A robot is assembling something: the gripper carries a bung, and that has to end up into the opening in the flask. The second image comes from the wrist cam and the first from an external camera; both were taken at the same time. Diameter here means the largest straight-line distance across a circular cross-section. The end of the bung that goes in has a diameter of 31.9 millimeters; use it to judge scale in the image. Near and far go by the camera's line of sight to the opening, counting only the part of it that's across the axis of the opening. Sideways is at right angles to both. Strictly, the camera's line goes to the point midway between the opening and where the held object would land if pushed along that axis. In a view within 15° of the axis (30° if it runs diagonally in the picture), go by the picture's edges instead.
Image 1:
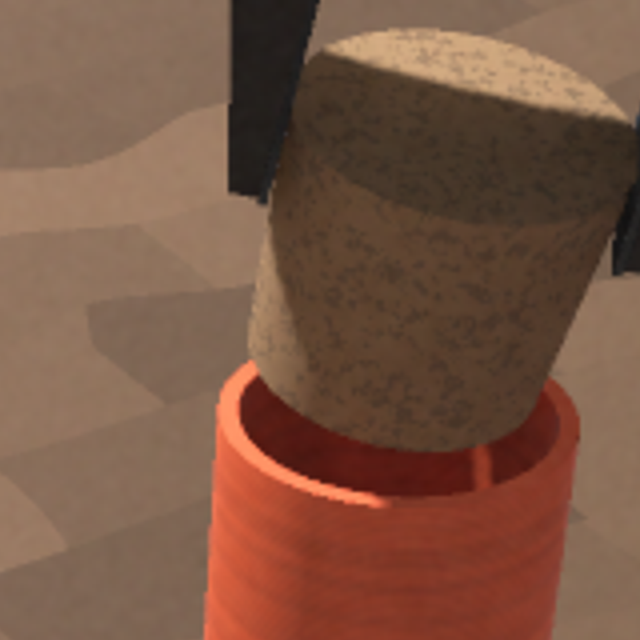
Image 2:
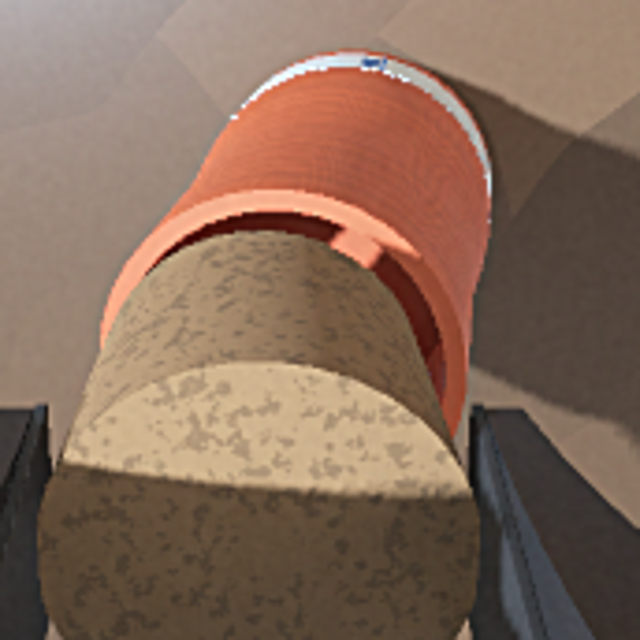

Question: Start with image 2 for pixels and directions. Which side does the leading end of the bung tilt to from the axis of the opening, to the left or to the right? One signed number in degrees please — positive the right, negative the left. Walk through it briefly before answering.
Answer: Leading end at (260, 376)
20 mm back along its center line: (259, 497)
If it were straight, that would be at (219, 471)
The difference has a component of 46.5 px to the right
At about 12.42 px/mm, that's 46.5 / 12.42 = 3.7 mm
Its back end leans asin(3.7 / 20) = 11° that way, so its leading end points to the left
So: -11

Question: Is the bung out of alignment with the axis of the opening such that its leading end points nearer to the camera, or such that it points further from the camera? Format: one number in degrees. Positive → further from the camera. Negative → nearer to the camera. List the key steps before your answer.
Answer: Leading end at (260, 376)
20 mm back along its center line: (259, 497)
If it were straight, that would be at (219, 471)
The difference has a component of 10.1 px further from the camera
At about 11.09 px/mm, that's 10.1 / 11.09 = 0.9 mm
Its back end leans asin(0.9 / 20) = 3° that way, so its leading end points nearer to the camera
So: -3
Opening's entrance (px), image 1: (397, 414)
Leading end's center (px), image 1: (392, 359)
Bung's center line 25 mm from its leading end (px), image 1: (455, 154)
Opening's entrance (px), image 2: (280, 368)
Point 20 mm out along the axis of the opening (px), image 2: (243, 457)
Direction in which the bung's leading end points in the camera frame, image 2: [0.00, -0.37, 0.93]
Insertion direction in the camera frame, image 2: [0.16, -0.26, 0.95]
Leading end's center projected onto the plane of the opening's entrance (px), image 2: (270, 355)
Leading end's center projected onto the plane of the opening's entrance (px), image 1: (388, 407)
